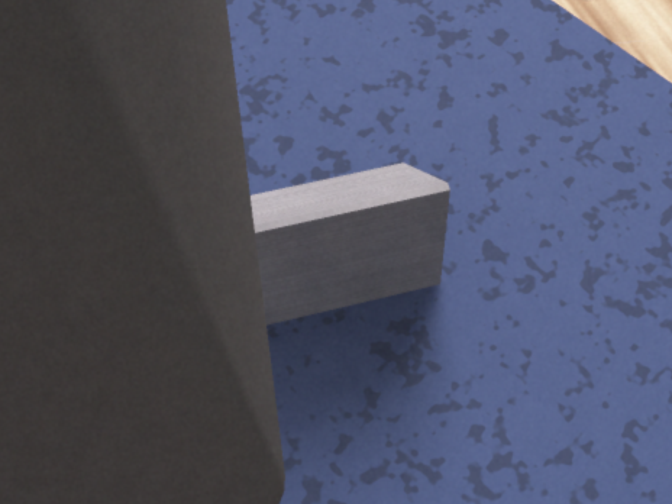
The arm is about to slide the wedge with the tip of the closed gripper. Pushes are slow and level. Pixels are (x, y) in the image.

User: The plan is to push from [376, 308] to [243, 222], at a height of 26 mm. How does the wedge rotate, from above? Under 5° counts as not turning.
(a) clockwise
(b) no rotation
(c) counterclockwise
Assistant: a
